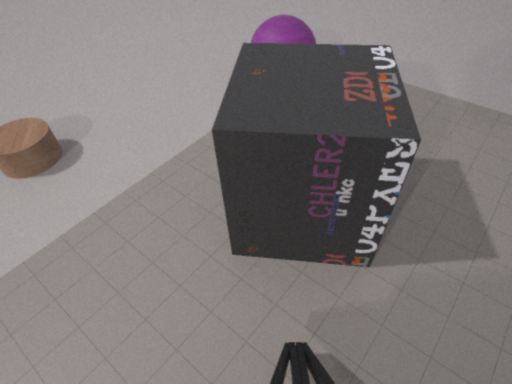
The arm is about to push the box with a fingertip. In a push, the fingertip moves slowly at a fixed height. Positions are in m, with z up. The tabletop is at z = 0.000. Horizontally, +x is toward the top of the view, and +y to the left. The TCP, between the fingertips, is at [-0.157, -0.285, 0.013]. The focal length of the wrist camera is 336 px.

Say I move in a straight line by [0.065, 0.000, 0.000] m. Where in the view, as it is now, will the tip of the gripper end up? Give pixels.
[285, 215]

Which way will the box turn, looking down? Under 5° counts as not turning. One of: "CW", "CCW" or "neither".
CW

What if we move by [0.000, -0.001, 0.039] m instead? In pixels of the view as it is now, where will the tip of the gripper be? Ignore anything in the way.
[305, 302]

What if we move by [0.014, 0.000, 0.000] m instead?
[292, 310]

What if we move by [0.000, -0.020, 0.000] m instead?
[348, 346]

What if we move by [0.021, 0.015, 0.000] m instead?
[255, 297]

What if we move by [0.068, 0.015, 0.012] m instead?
[255, 195]
